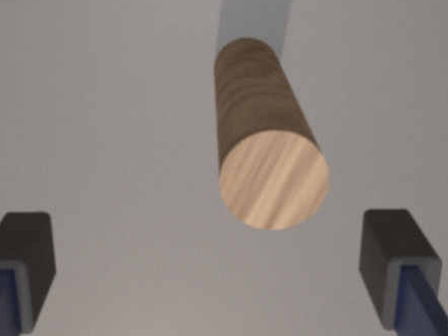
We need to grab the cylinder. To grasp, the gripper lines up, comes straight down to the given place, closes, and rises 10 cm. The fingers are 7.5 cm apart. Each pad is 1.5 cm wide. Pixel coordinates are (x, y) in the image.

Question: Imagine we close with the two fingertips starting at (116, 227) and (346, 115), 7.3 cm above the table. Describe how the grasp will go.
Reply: It's held firmly, and lifts cleanly.
